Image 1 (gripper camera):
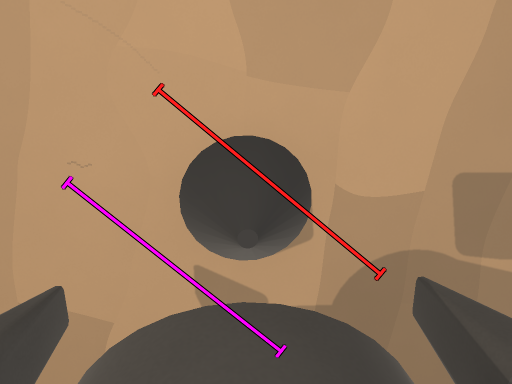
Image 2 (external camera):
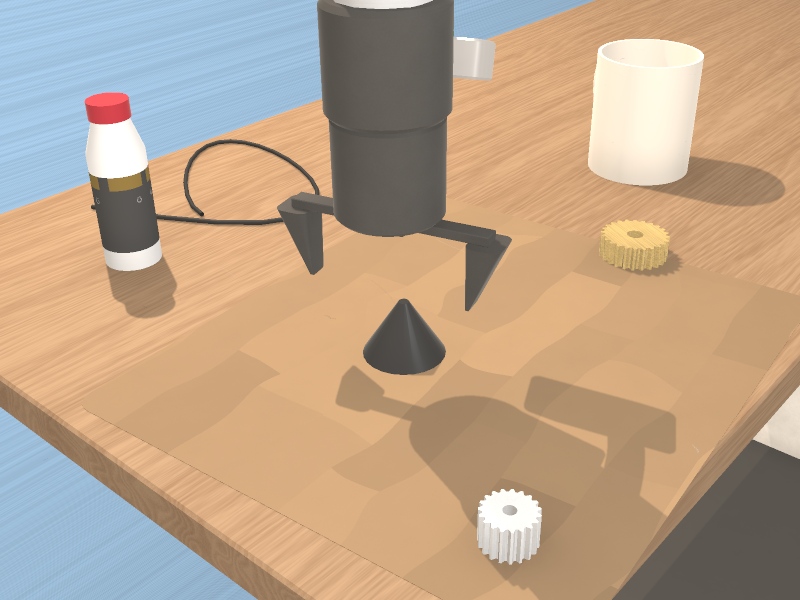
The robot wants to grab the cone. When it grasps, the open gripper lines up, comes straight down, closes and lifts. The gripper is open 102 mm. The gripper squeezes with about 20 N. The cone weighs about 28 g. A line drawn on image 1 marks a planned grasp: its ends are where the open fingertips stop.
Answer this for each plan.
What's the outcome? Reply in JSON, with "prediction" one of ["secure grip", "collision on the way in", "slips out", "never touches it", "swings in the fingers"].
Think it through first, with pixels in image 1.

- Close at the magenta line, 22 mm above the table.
Open fingertips: (67, 182) and (280, 351)
Way in: clear.
Between the pads: nothing. They close 12 mm to the side of it.
Answer: {"prediction": "never touches it"}
